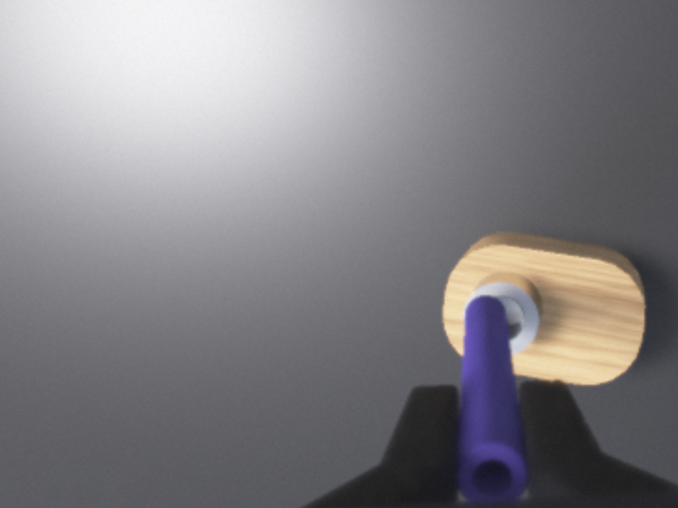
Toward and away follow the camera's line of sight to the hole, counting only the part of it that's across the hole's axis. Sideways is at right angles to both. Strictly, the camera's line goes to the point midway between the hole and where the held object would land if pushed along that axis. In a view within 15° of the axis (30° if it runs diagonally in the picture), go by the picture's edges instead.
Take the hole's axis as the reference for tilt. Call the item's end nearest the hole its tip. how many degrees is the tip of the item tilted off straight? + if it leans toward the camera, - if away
-6°
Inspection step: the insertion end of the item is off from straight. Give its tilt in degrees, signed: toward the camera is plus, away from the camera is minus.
-6°
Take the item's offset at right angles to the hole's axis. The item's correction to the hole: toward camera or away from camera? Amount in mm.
Away from camera, 2 mm.
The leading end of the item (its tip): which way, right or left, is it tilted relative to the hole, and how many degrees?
Left, 7°
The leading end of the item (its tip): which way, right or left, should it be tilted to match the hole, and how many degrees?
Right, 7°
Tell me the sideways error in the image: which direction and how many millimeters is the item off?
Left, 3 mm
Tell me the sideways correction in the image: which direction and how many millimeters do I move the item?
Right, 3 mm
